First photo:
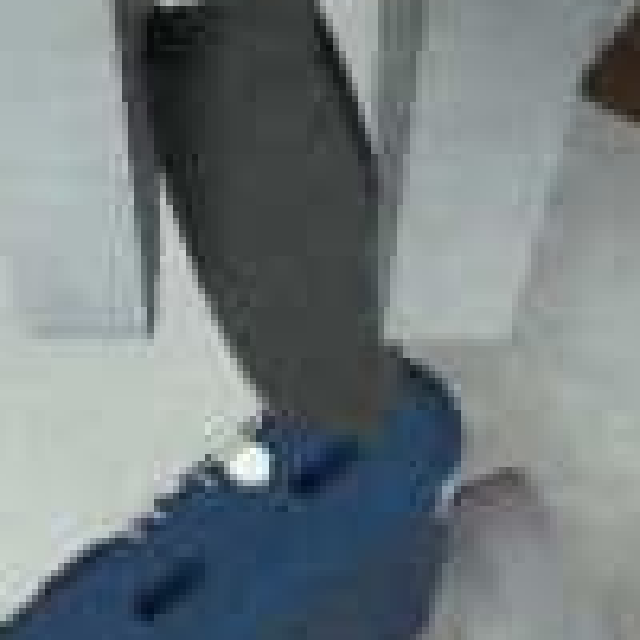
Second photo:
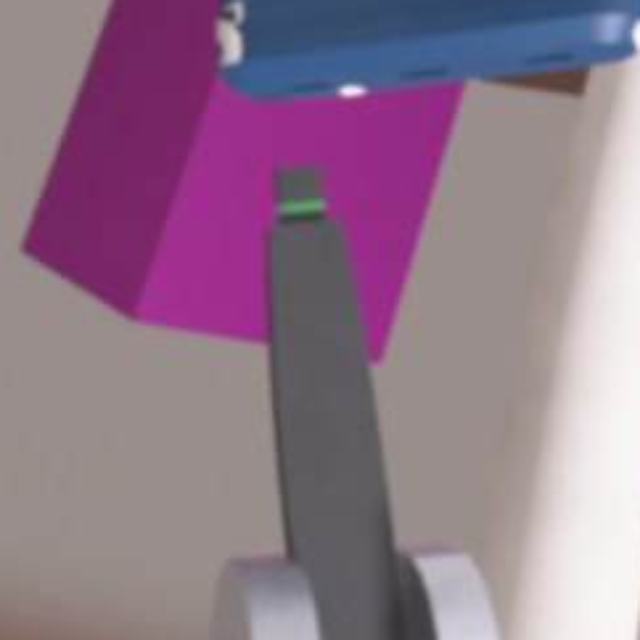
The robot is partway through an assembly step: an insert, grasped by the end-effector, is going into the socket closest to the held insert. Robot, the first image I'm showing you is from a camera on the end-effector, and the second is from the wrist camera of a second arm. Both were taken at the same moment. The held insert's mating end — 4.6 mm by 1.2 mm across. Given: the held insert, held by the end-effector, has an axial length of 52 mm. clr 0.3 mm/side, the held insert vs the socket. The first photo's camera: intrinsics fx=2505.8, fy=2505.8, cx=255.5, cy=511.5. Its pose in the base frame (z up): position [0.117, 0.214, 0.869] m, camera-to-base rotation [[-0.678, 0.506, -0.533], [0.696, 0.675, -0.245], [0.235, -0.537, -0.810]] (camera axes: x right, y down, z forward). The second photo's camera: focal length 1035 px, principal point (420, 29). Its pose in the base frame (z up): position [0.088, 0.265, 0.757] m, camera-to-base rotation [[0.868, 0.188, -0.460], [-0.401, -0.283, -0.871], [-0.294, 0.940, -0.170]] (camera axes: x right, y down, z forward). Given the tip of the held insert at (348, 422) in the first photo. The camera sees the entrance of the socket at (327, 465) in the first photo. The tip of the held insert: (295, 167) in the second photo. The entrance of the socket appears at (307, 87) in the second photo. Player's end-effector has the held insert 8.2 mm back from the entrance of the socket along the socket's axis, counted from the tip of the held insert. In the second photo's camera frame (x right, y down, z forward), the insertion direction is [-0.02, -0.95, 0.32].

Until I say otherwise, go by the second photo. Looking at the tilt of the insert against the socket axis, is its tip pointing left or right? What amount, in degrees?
7° left

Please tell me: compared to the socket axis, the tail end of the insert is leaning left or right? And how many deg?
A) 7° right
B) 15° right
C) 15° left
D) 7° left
A

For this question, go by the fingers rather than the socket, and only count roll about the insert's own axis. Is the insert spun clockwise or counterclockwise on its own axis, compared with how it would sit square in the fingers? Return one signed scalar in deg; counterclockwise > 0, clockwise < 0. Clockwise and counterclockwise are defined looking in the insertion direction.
5

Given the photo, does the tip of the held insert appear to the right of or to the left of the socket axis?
left

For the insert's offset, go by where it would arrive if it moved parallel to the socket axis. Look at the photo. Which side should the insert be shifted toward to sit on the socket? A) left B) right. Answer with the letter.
B

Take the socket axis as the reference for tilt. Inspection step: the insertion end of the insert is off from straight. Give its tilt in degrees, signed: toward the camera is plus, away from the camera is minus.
-3°

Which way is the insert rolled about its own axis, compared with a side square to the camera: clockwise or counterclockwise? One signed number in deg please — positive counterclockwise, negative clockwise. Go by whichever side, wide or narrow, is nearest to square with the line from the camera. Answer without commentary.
-11

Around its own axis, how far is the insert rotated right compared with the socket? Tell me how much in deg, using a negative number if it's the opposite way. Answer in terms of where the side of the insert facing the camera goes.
35
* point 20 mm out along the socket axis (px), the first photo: (332, 335)
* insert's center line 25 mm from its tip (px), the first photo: (302, 276)
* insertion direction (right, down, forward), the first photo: [0.01, 0.33, 0.94]
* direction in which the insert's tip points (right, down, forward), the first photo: [0.12, 0.25, 0.96]
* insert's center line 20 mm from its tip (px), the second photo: (321, 384)
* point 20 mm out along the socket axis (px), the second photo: (304, 294)
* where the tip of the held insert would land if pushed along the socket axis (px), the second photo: (297, 85)
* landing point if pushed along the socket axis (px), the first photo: (345, 471)
